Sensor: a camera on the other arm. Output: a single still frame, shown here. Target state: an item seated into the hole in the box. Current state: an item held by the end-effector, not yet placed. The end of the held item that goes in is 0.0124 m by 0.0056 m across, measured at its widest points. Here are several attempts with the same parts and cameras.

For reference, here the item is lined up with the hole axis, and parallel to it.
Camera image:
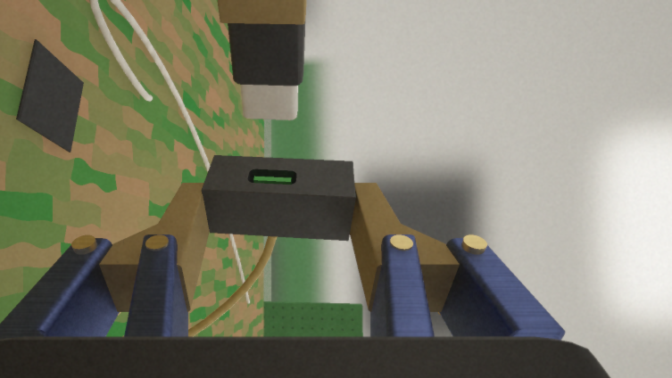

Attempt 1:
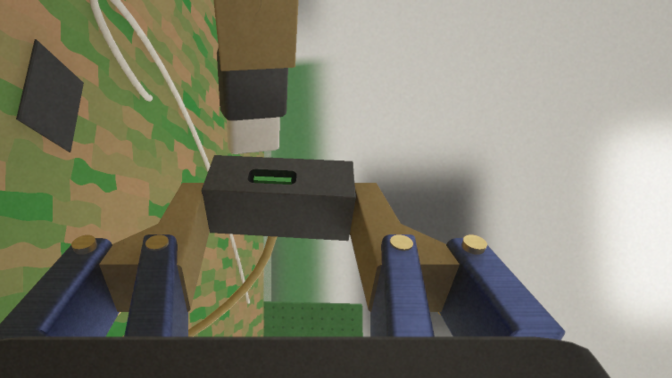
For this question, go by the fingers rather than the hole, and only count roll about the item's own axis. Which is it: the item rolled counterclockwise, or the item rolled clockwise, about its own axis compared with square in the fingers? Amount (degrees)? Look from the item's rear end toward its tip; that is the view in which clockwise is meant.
10 degrees counterclockwise
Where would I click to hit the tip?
(253, 148)
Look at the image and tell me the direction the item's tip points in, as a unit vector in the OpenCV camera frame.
[-0.03, 0.83, 0.56]

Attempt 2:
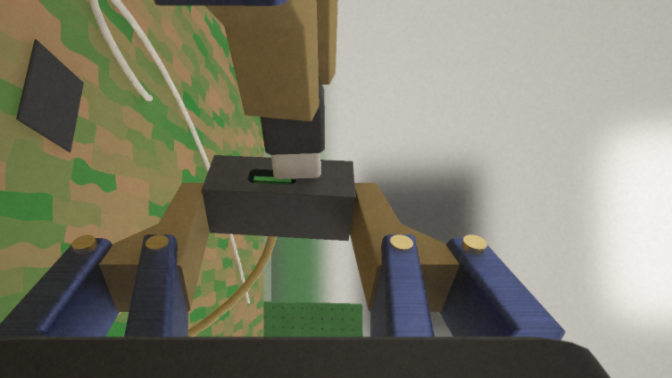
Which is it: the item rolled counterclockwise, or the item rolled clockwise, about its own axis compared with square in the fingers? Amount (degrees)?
15 degrees counterclockwise
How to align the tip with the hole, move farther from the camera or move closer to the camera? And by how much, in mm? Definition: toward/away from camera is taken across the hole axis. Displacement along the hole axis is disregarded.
0.9 mm closer
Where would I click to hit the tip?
(297, 172)
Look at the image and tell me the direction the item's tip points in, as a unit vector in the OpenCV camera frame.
[0.09, 0.70, 0.71]

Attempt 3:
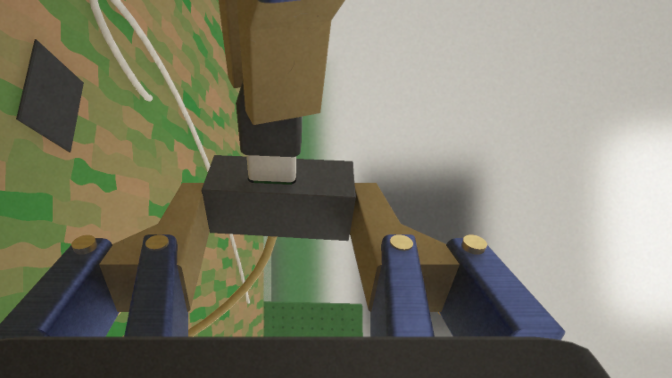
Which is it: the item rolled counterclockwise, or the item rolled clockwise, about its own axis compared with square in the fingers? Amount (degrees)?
23 degrees clockwise
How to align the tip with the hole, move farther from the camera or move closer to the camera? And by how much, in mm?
0.0 mm
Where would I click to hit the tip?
(272, 175)
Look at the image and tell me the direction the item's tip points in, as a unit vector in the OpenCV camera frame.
[0.01, 0.72, 0.70]

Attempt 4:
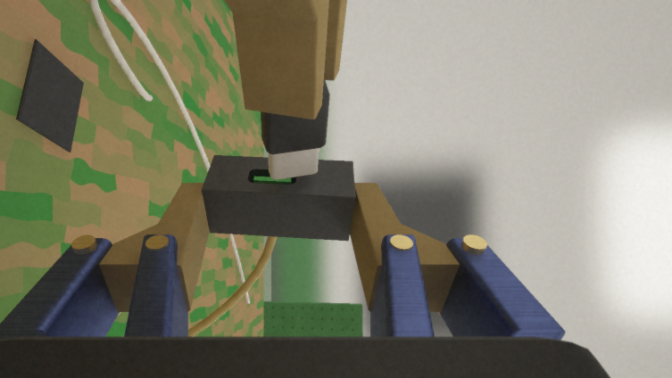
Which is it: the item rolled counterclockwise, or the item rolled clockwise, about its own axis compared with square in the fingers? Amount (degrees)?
31 degrees counterclockwise
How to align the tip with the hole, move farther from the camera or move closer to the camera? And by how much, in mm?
0.4 mm farther
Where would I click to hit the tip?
(292, 171)
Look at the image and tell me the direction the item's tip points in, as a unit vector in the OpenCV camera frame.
[0.01, 0.71, 0.71]

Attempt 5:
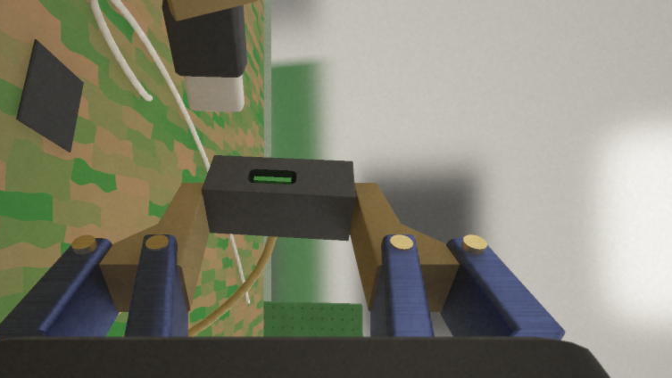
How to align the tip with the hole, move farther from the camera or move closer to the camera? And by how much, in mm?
3.0 mm closer
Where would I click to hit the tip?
(217, 106)
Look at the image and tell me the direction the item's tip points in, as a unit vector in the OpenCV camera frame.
[0.01, 0.71, 0.71]
